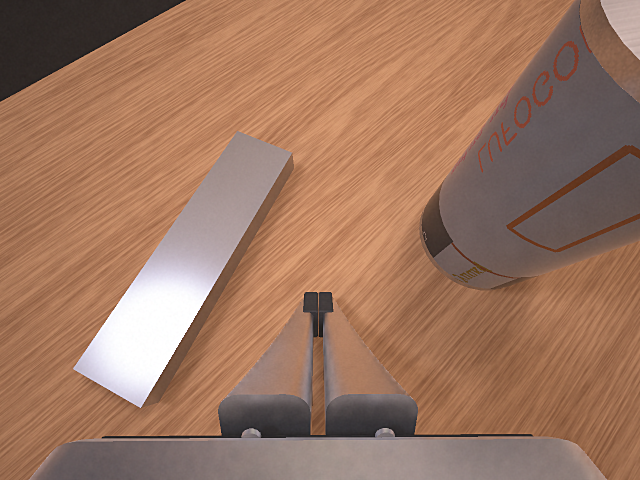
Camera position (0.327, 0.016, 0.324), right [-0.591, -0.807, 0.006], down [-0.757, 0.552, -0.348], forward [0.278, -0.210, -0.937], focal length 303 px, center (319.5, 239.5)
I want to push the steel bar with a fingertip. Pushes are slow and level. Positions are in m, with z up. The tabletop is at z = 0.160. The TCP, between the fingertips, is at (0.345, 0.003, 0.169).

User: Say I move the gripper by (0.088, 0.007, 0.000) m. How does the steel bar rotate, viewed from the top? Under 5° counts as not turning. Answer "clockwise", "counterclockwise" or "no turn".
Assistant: counterclockwise

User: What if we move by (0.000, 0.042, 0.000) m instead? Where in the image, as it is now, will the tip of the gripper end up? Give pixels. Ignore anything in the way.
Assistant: (246, 357)

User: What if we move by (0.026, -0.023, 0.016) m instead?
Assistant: (324, 228)
